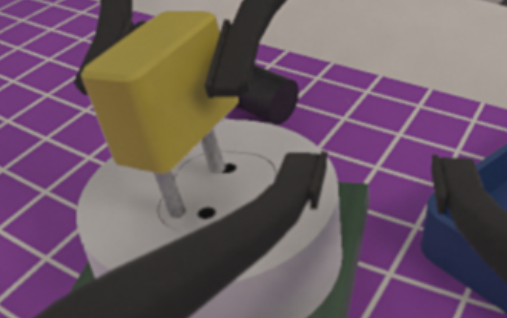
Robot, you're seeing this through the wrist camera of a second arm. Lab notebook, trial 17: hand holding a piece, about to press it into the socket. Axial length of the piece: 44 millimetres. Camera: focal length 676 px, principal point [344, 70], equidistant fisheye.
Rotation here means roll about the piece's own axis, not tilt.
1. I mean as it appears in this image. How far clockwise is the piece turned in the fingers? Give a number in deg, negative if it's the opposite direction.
19.5

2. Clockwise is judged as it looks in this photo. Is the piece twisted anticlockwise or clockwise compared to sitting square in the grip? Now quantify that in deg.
19.5° clockwise

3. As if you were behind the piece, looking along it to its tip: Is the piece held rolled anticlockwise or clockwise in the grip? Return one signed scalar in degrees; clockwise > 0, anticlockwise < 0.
19.5

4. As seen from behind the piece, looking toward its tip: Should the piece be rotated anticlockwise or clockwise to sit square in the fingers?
anticlockwise
